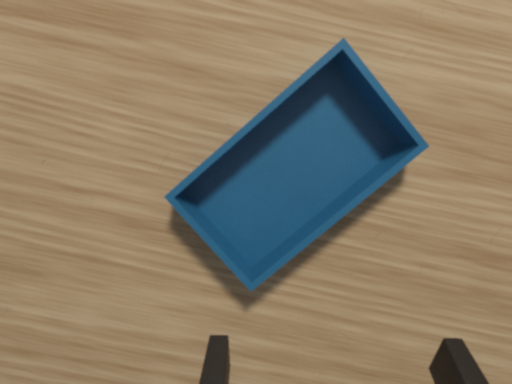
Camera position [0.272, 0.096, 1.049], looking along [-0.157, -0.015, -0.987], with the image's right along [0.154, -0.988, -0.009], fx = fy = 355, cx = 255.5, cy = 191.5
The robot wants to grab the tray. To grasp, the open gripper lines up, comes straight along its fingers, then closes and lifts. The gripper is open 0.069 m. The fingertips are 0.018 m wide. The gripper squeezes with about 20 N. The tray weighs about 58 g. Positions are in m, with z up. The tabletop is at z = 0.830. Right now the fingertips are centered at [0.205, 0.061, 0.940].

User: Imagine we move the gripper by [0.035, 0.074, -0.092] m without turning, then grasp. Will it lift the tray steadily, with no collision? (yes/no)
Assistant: yes

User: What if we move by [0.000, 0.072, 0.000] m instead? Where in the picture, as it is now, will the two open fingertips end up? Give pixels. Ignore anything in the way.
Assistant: [14, 319] and [221, 322]

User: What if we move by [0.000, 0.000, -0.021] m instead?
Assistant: [233, 319] and [409, 322]

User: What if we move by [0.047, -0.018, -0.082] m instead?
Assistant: [287, 188] and [414, 189]
